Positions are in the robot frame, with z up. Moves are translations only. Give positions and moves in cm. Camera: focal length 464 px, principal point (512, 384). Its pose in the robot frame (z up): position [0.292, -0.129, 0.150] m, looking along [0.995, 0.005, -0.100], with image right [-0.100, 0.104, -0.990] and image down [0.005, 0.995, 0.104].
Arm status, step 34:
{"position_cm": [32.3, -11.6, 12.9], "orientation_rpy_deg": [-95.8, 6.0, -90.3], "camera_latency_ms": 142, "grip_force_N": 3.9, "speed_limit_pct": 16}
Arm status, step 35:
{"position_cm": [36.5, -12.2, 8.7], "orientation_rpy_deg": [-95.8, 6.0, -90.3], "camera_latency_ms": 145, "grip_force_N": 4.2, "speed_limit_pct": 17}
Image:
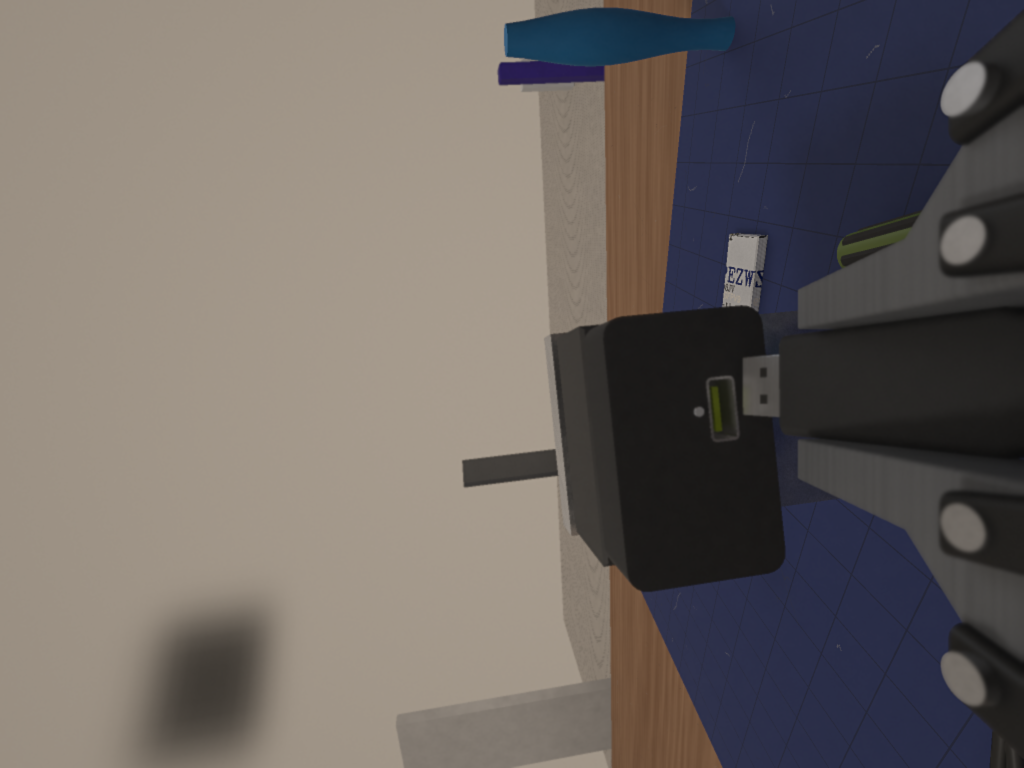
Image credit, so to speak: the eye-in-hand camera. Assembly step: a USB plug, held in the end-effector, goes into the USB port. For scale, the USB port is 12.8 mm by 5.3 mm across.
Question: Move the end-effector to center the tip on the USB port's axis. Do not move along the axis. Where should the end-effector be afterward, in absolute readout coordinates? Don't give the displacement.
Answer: [36.5, -11.8, 9.3]
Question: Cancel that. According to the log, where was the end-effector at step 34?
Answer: [32.3, -11.6, 12.9]
